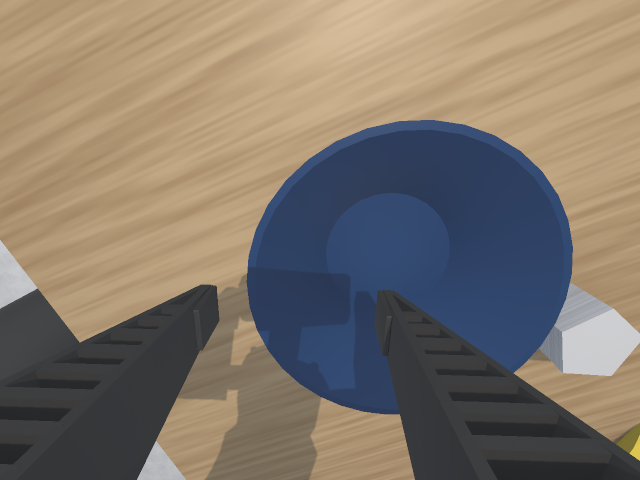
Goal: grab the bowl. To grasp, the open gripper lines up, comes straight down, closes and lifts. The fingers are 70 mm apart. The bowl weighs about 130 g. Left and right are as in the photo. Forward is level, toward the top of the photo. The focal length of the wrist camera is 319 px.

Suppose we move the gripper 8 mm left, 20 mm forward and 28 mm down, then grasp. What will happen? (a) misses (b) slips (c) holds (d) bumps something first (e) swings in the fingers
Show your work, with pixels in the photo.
Open fingertips: [216, 240] and [354, 244]
Their height above the table: 24 mm
Way in: clear.
The fingers overlap it by 25 mm from their tips.
Width at the pads: 23 mm
Once gripped, the pads press on it about 20° from head-on.
Weight: about 130 g
Center of mass: [393, 265], 61 mm horizontally from the middle of where it's gripped
That's more twist than the pads can resist.
Answer: e

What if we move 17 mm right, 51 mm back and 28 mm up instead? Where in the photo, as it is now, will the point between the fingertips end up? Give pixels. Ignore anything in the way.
[334, 450]

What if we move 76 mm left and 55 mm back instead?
[147, 401]

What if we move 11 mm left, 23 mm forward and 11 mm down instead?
[274, 248]
